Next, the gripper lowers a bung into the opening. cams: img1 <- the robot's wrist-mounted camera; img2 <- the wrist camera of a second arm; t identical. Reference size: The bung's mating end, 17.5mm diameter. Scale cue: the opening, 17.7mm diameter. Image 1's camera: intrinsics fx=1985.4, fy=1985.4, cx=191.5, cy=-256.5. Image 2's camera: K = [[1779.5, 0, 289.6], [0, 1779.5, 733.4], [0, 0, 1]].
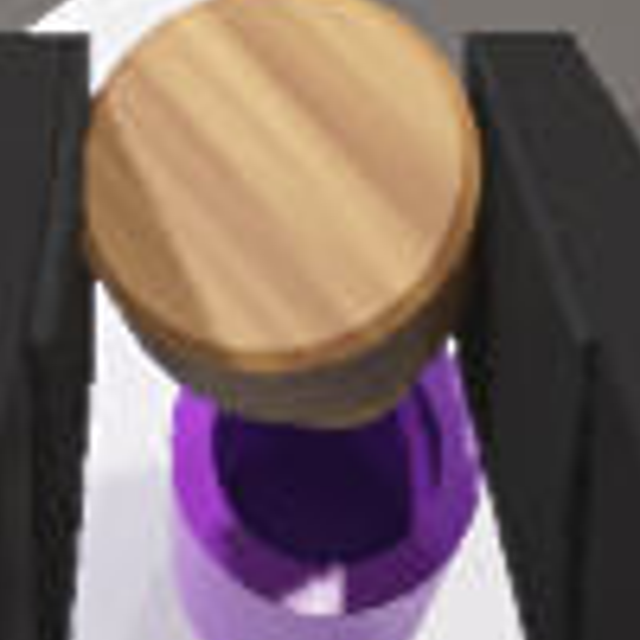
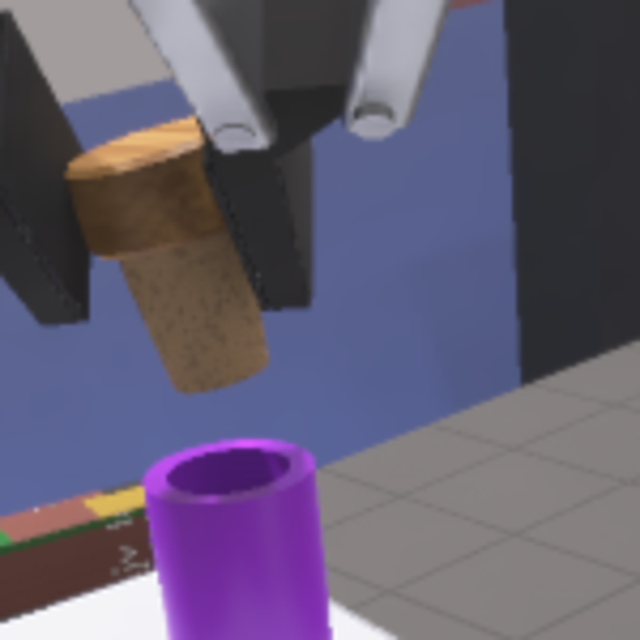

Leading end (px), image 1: (331, 332)
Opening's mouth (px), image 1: (326, 444)
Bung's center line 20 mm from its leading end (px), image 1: (296, 234)
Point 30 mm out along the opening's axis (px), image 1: (353, 319)
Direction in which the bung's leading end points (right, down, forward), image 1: [0.17, 0.55, 0.82]
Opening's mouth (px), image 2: (228, 470)
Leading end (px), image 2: (221, 374)
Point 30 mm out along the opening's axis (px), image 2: (200, 258)
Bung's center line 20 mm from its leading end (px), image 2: (178, 234)
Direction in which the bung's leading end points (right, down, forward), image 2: [0.27, 0.85, 0.45]
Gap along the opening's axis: 12.5 mm
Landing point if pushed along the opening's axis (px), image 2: (232, 458)
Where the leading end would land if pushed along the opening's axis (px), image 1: (322, 382)
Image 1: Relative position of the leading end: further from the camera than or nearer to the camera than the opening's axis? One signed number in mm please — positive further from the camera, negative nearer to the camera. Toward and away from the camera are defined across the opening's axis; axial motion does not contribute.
4.5
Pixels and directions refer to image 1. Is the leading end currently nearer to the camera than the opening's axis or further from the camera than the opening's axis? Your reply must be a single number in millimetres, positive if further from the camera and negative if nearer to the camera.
4.5
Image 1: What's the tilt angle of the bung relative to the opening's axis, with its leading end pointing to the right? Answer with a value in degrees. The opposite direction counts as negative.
10
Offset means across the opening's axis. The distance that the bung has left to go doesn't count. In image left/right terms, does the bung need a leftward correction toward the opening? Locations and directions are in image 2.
Yes
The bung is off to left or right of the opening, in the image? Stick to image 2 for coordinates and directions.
Right
